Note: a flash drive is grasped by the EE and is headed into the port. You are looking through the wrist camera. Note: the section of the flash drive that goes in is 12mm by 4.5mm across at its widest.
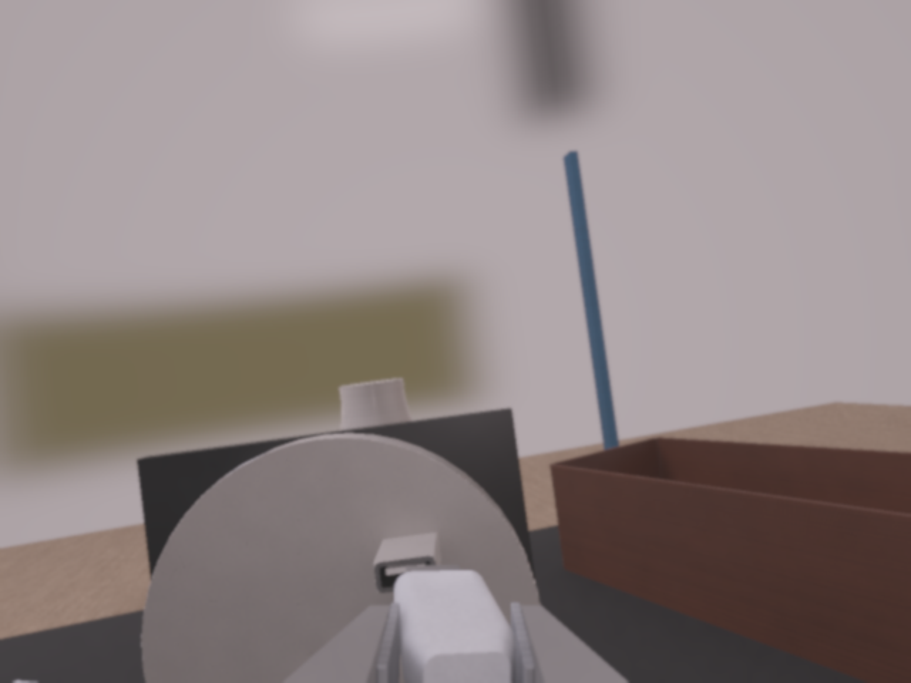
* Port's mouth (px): (405, 574)
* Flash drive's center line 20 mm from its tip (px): (444, 610)
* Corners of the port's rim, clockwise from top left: (378, 567), (430, 560), (433, 581), (381, 588)
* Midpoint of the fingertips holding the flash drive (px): (455, 637)
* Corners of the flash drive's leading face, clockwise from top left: (405, 565), (459, 564), (458, 584), (404, 586)
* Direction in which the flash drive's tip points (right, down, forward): [-0.15, 0.04, 0.99]
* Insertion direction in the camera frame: [0.01, 0.03, 1.00]
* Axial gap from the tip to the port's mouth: 13 mm
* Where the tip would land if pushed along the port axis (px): (434, 556)
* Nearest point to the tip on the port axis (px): (400, 594)

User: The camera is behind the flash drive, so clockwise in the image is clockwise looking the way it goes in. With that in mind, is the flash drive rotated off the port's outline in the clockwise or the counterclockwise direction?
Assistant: It's rotated off in the clockwise direction.

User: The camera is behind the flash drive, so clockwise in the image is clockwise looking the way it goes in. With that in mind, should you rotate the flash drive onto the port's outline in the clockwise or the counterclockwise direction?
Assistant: Rotate it in the counterclockwise direction.

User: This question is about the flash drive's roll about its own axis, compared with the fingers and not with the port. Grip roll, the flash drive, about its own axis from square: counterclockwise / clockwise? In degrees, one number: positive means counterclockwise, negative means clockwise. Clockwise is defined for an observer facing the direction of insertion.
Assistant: -2

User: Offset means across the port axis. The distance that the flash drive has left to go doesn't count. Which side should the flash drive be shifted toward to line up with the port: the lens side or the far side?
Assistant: the far side

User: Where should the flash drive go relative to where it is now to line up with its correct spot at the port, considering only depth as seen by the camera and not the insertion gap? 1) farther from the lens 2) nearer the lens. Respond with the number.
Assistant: 1

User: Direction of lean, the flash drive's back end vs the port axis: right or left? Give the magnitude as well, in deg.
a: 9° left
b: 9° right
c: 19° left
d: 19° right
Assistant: b

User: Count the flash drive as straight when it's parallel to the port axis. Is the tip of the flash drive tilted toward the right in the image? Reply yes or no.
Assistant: no

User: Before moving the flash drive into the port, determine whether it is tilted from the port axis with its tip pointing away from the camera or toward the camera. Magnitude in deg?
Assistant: 3° away

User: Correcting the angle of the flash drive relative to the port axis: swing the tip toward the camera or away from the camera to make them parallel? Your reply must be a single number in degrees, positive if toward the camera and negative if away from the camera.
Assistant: 3
